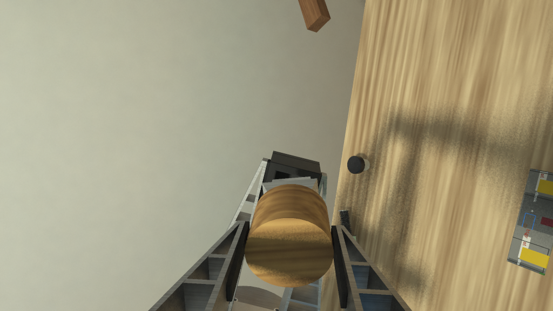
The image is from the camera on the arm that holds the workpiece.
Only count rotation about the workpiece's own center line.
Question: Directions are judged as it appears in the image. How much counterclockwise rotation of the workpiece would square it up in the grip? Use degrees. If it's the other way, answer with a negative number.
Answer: -8
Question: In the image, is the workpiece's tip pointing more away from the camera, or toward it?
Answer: away
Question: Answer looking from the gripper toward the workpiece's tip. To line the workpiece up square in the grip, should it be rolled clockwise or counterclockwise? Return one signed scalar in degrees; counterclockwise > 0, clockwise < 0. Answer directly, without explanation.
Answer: -8
